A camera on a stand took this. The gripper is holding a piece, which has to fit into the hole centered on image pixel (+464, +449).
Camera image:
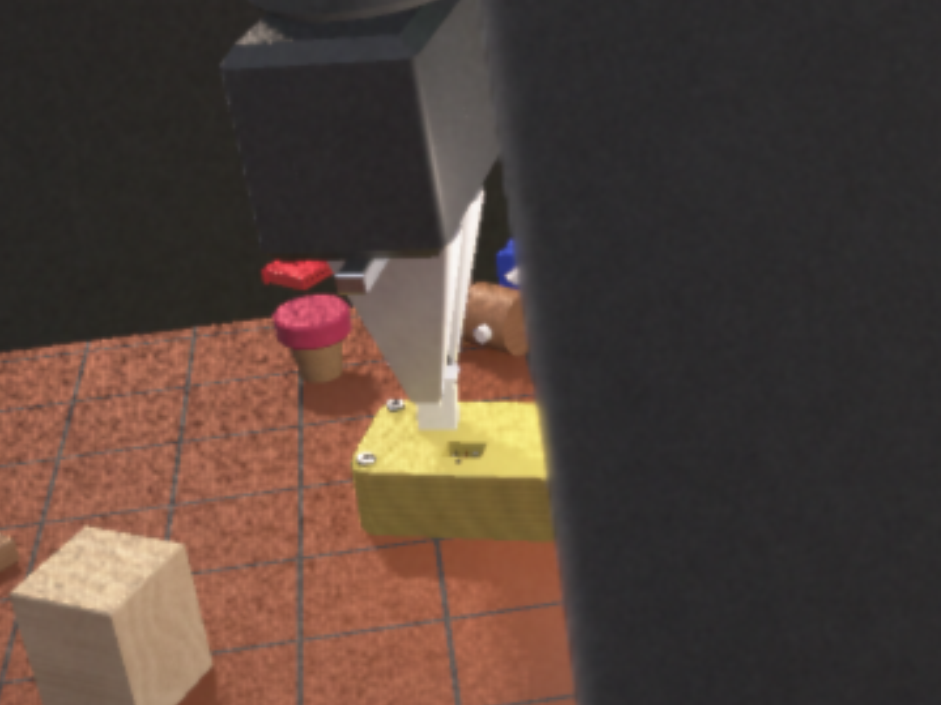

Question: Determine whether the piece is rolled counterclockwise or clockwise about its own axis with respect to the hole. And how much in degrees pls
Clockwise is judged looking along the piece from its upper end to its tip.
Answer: Unclear from this view: probably between 1° counterclockwise and 32° counterclockwise. I'd look again from closer, or from another side.
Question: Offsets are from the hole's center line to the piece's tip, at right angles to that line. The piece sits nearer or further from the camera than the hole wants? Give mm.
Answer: Further, 17 mm.
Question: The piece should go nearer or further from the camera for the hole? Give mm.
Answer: Nearer, 17 mm.
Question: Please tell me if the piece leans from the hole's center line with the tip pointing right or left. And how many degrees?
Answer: 3° left
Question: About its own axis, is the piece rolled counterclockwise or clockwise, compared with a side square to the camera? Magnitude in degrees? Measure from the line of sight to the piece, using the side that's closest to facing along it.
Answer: Unclear from this view: probably between 31° clockwise and 0°. A closer look or another angle would help.
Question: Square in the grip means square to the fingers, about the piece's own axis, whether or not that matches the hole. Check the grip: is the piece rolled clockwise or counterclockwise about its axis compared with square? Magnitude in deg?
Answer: Can't tell exactly from this view: somewhere between 5° counterclockwise and 36° counterclockwise. A closer look or another angle would help.
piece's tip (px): (438, 423)
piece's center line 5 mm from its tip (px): (437, 409)
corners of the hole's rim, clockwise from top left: (447, 441), (487, 442), (481, 458), (440, 457)
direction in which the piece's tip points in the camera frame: [0.03, 0.87, 0.50]
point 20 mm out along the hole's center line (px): (457, 392)
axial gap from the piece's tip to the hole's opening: 1 mm
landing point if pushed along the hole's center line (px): (438, 425)
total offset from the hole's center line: 18 mm
